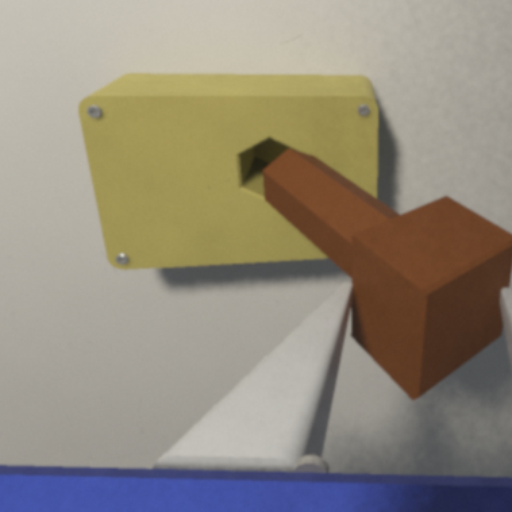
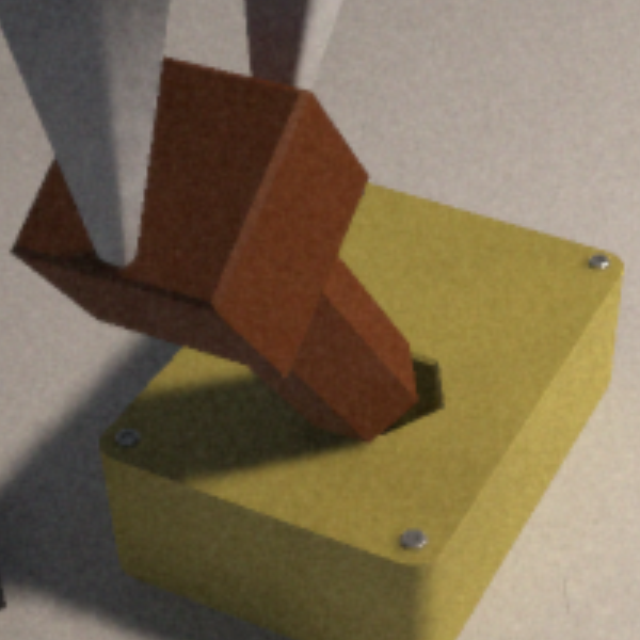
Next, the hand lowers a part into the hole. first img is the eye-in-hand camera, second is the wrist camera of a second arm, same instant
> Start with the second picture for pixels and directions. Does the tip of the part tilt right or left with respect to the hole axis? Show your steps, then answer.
Tip at (362, 385)
50 mm back along its center line: (268, 287)
If it were straight, that would be at (358, 165)
The difference has a component of 88.5 px left
At about 5.99 px/mm, that's 88.5 / 5.99 = 14.8 mm
Its back end leans asin(14.8 / 50) = 17° that way, so its tip points right
=> right
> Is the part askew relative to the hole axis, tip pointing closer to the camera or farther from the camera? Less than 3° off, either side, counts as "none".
farther
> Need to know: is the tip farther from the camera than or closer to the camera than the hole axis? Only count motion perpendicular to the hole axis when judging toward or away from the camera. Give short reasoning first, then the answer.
The second picture: tip at (362, 385), hole at (378, 386)
The first picture: tip at (289, 177), hole at (271, 171)
Let g be the gap along the axis, d the offset away from the second picture's camera, and s the offset to the right in the second picture
s ≈ -3.1 mm
In the second picture it looks 0.2 mm out along the axis: 0.75 g + 0.66 d = 0.2
In the first picture it looks 6.8 mm across the axis (right is positive): -0.7 d - 0.71 s = 6.8
Solving: g = 6.0 mm, d = -6.6 mm
=> closer
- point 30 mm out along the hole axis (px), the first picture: (260, 209)
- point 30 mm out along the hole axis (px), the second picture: (377, 264)
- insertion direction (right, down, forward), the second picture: [-0.04, 0.74, 0.67]
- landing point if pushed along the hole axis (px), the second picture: (362, 408)
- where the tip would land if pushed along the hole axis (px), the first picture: (291, 170)
